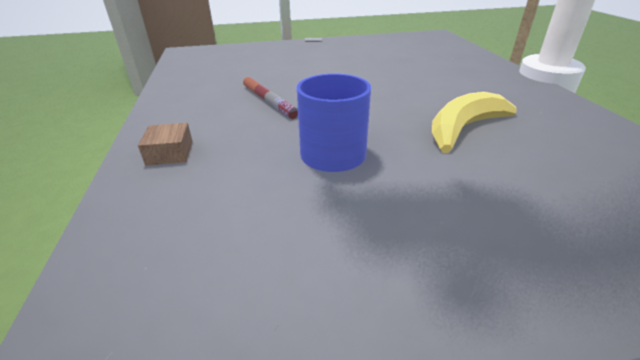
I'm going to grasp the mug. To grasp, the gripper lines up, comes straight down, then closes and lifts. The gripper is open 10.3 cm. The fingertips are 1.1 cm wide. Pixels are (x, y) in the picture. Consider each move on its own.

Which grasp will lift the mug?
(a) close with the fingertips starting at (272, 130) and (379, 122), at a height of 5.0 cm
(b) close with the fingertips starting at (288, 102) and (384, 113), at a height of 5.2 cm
(b)

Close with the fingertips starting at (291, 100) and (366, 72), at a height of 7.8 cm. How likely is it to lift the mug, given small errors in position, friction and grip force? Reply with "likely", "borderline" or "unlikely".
borderline

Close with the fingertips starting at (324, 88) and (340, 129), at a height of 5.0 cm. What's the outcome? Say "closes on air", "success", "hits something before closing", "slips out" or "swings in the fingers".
success

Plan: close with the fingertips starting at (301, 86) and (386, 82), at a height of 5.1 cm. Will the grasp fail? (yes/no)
yes

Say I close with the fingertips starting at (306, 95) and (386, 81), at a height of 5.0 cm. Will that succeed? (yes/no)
no

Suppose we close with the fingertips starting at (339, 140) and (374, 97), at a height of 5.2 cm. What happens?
It slips out as the fingers close.

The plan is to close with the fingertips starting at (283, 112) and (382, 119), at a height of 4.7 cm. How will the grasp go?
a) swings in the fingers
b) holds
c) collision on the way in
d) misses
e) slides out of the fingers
b

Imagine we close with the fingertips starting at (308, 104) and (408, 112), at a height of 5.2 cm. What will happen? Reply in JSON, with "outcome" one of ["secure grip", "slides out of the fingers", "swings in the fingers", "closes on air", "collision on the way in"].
{"outcome": "collision on the way in"}

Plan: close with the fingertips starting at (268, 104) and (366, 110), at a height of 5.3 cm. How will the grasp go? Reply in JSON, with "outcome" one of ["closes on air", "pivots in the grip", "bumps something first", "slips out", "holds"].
{"outcome": "bumps something first"}

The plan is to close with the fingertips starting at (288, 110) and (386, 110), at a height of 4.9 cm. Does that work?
Yes

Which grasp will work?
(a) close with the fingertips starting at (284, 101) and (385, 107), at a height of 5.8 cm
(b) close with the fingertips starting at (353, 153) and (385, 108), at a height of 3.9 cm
(a)
